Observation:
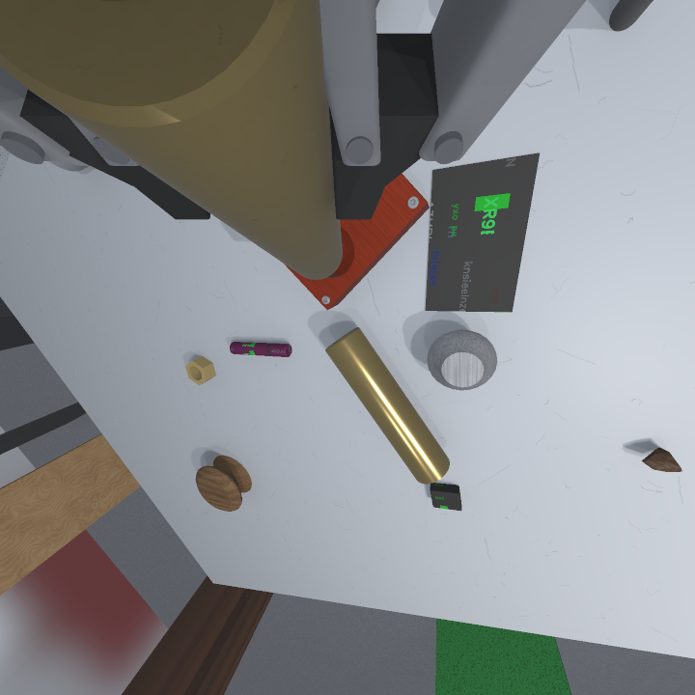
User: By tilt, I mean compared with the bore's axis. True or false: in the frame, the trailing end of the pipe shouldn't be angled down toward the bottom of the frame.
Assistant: False
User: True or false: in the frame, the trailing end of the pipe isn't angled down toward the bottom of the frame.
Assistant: True
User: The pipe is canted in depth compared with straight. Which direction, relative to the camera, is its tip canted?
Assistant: Away from the camera
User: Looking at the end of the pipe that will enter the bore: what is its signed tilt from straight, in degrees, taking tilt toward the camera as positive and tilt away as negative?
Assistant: -20°
